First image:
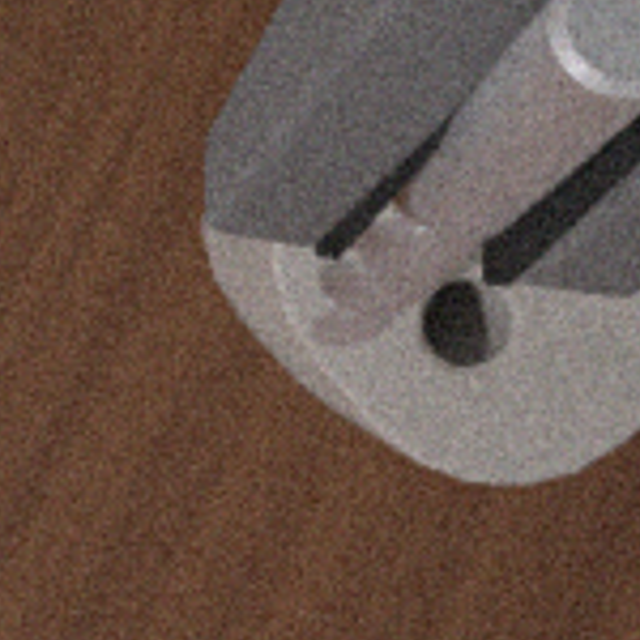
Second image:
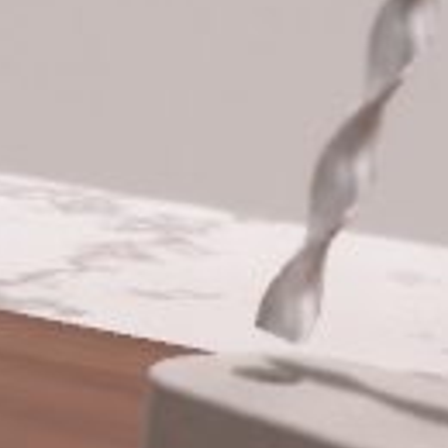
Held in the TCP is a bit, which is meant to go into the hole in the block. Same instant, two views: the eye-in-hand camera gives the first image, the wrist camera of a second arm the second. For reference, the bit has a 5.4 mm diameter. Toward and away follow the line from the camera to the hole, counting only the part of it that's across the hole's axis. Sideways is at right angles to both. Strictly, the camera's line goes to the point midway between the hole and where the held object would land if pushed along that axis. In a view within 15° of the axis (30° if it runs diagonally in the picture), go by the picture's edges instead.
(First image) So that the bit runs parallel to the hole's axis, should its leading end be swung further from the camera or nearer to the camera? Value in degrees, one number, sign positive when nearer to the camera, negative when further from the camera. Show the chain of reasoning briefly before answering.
Leading end at (343, 308)
50 mm back along its center line: (500, 151)
If it were straight, that would be at (637, 446)
The difference has a component of 232.9 px nearer to the camera
At about 22.26 px/mm, that's 232.9 / 22.26 = 10.5 mm
Its tail end leans asin(10.5 / 50) = 12° that way, so its leading end points further from the camera
Answer: +12

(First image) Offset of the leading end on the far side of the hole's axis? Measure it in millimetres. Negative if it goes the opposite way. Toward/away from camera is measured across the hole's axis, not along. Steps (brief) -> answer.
The first image: leading end at (343, 308), hole at (469, 323)
The second image: leading end at (278, 336), hole at (267, 375)
Let g be the gap along the axis, d the offset away from the first image's camera, and s the offset downward in the first image
s ≈ 2.3 mm
In the first image it looks -7.2 mm out along the axis: 0.32 g + 0.95 d - 0.02 s = -7.2
In the second image it looks 3.6 mm out along the axis: 0.98 g - 0.18 d + 0.06 s = 3.6
Solving: g = 2.0 mm, d = -8.2 mm
Answer: -8.2
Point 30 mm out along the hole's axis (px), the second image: (311, 30)
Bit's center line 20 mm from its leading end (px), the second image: (362, 130)
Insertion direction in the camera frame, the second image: [-0.12, 0.98, 0.16]
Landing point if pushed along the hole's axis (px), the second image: (276, 358)
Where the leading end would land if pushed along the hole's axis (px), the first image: (334, 304)
